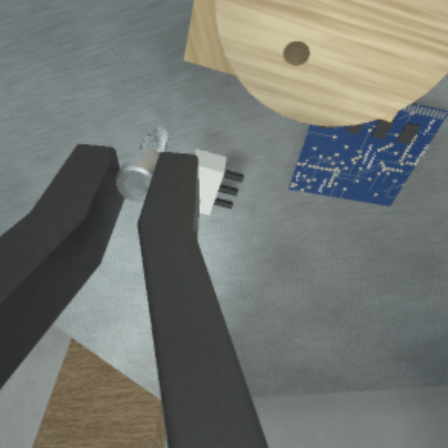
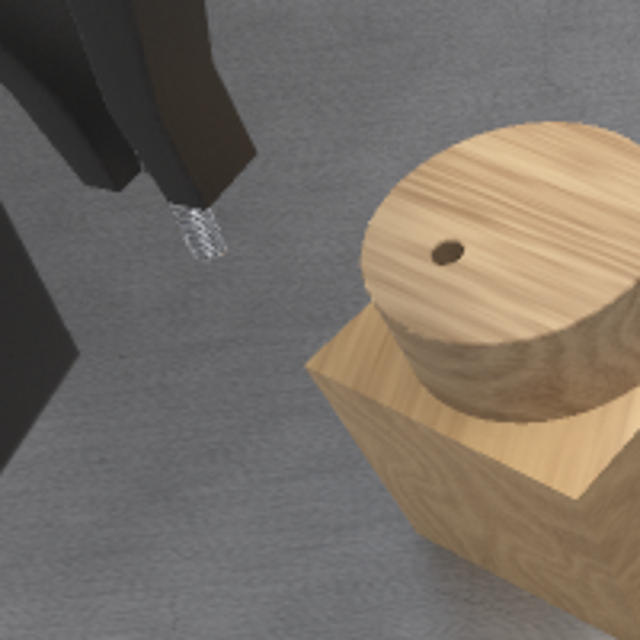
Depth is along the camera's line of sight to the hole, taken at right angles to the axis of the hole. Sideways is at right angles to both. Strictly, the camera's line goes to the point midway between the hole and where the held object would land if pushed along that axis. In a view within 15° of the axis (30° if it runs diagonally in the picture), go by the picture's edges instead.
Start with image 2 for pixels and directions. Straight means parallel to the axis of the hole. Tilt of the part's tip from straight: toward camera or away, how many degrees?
Toward, 6.6°

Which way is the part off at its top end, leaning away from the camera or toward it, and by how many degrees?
Away from the camera, 6.6°

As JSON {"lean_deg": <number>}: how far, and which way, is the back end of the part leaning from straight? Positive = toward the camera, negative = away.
{"lean_deg": -6.6}

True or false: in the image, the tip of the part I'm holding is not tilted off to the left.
False

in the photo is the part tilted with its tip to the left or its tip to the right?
left

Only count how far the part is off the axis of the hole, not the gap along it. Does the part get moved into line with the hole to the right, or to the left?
right

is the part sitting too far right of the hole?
no
